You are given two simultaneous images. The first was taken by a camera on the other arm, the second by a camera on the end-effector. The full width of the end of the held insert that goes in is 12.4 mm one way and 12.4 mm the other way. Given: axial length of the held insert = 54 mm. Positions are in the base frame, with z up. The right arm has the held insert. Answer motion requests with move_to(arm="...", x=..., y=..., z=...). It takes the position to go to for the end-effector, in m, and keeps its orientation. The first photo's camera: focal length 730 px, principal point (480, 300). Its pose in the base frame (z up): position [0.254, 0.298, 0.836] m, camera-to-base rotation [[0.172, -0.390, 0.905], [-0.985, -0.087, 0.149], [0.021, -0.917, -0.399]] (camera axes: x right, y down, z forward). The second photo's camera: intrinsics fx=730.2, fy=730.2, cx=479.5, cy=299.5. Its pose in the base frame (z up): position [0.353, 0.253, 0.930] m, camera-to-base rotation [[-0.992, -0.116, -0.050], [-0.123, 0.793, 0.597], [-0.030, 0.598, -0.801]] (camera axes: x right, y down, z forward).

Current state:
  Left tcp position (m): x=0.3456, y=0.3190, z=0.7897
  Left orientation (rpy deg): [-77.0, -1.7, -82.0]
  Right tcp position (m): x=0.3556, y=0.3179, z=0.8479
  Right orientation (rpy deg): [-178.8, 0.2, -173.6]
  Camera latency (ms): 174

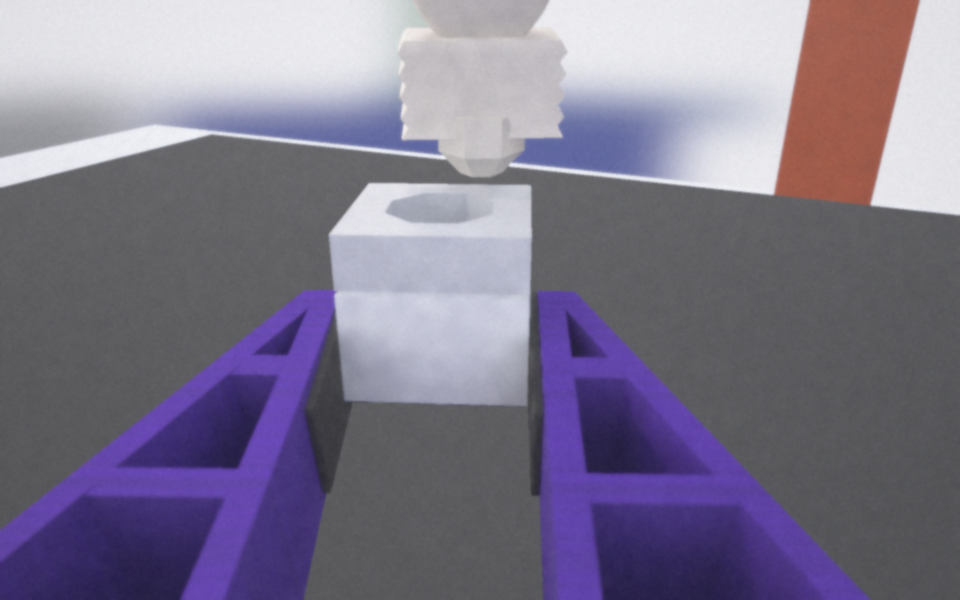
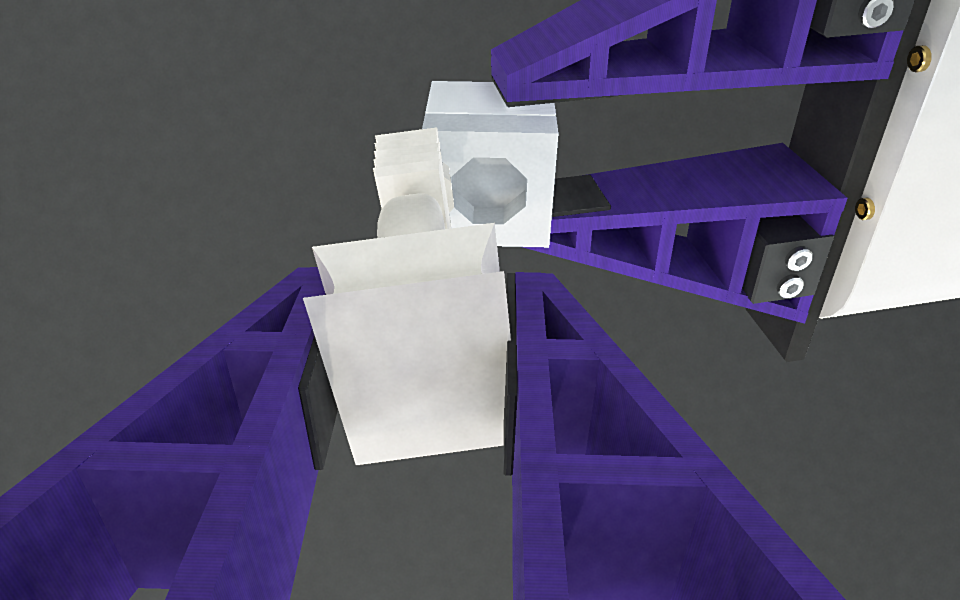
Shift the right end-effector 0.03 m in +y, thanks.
move_to(arm="right", x=0.3556, y=0.3479, z=0.8479)

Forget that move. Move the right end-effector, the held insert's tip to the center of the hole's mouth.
move_to(arm="right", x=0.3418, y=0.3210, z=0.8457)

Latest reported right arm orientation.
[-178.8, 0.2, -173.6]
